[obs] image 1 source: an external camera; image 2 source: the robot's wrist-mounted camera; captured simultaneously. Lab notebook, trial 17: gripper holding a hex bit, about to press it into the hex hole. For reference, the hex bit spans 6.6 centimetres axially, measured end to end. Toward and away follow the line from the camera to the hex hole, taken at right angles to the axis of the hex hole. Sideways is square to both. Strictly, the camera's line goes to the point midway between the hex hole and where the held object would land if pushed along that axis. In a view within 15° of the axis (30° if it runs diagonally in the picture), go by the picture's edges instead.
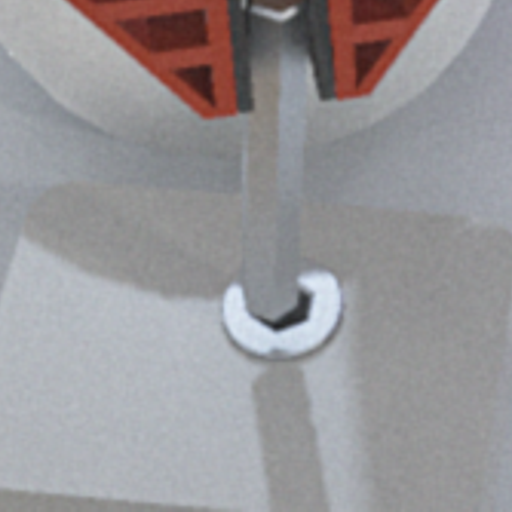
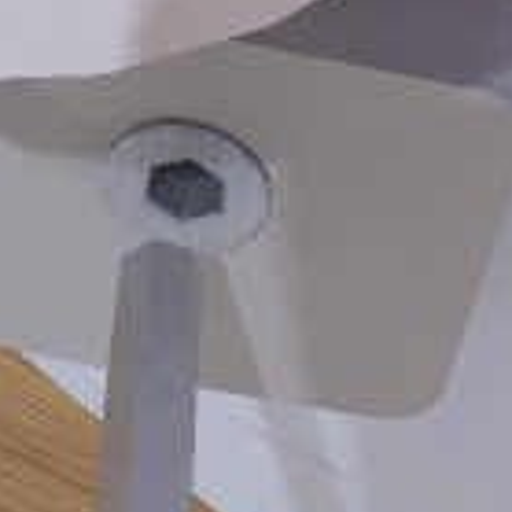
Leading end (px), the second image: (163, 264)
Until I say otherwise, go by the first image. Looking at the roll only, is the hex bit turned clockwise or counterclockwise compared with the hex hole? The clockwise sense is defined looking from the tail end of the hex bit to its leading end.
Counterclockwise
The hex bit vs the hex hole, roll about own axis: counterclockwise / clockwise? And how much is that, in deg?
18° counterclockwise
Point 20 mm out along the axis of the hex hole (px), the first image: (272, 220)
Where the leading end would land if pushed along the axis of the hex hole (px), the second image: (174, 217)
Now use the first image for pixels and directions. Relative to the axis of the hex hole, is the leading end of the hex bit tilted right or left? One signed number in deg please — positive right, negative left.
-5
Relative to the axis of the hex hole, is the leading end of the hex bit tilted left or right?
Left
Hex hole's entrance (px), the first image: (282, 304)
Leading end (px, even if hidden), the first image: (269, 297)
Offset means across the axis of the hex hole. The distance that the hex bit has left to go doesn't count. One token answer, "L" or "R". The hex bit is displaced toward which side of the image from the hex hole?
L
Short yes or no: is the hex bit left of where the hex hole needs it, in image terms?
Yes
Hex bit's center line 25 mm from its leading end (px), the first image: (272, 190)
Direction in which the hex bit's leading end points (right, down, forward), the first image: [-0.12, 0.70, 0.70]
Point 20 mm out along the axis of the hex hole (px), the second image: (150, 348)
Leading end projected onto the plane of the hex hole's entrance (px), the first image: (272, 324)
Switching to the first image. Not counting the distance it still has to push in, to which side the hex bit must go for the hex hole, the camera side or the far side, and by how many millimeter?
To the far side, 3 mm.
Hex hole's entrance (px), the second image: (184, 194)
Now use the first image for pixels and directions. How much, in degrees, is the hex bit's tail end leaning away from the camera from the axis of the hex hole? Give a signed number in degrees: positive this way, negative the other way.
-1
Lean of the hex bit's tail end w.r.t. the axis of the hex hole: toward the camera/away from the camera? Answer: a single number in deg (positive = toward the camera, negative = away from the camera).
1
